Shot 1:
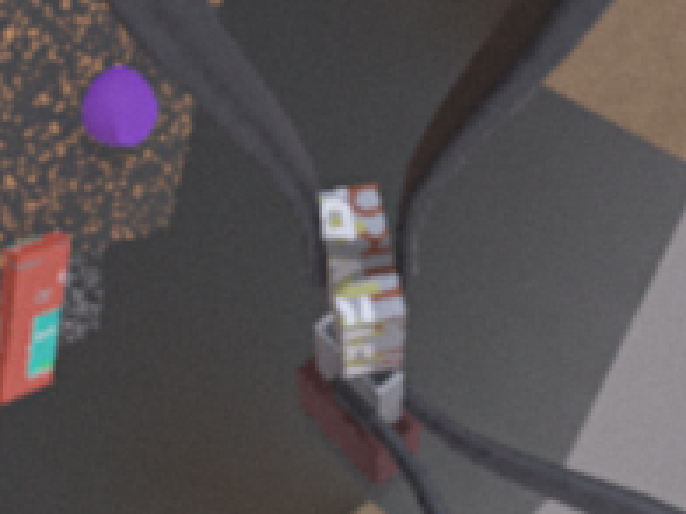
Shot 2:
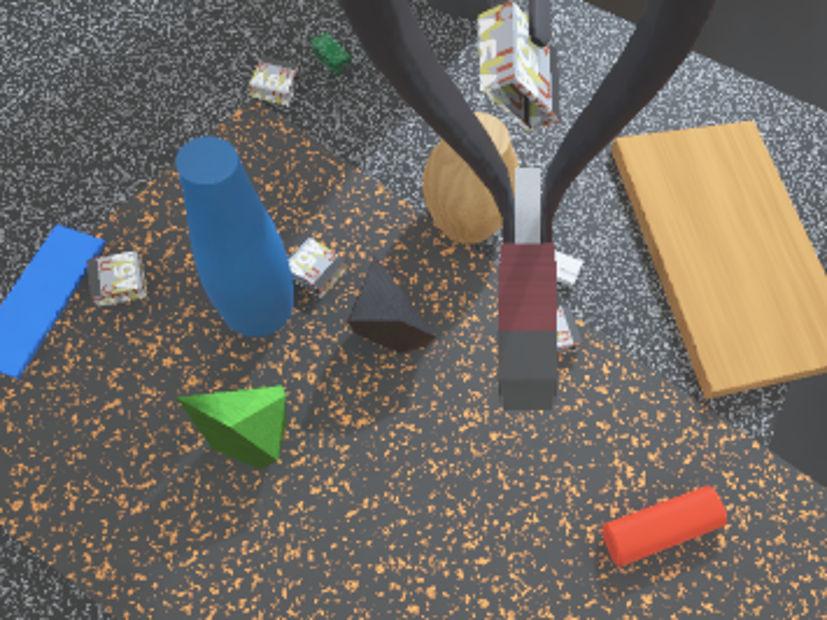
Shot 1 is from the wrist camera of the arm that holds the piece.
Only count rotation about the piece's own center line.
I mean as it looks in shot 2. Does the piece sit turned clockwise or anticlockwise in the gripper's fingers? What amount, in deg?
11 degrees clockwise

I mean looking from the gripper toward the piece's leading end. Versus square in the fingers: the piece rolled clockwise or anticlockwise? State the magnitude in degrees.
11 degrees anticlockwise
